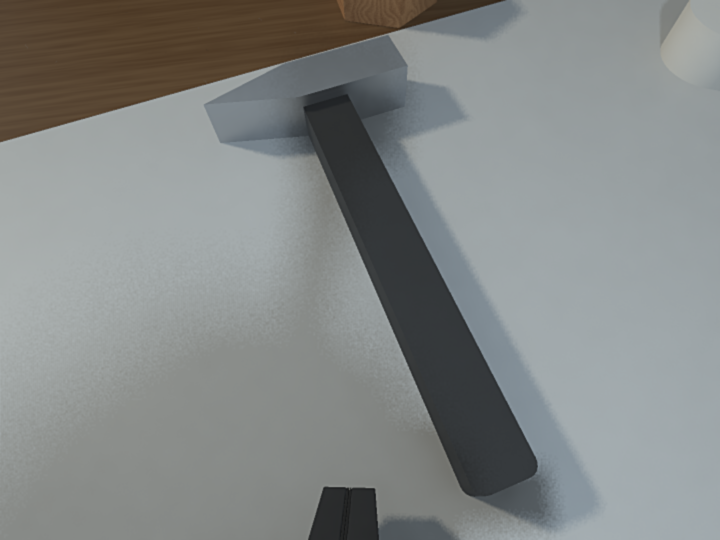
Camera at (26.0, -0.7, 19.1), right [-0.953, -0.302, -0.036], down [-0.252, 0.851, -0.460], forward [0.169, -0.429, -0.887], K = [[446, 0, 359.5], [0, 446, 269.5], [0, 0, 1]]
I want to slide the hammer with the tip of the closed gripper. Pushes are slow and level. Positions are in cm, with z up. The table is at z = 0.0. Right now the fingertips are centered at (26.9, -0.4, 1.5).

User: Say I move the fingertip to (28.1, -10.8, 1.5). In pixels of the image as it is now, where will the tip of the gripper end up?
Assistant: (394, 247)

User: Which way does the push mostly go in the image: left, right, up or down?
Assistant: up

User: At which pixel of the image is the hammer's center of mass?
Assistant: (331, 107)

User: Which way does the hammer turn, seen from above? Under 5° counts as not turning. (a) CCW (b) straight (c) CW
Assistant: a
